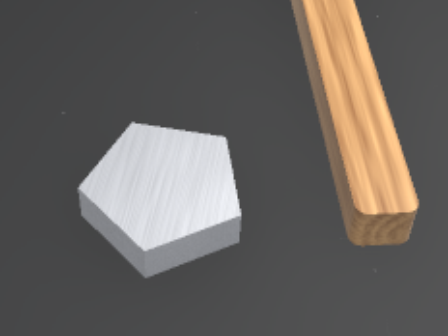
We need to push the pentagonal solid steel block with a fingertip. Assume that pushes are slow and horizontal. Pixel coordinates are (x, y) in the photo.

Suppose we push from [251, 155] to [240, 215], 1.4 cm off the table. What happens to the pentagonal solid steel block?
It slides, and turns clockwise by about 10° (seen from above).
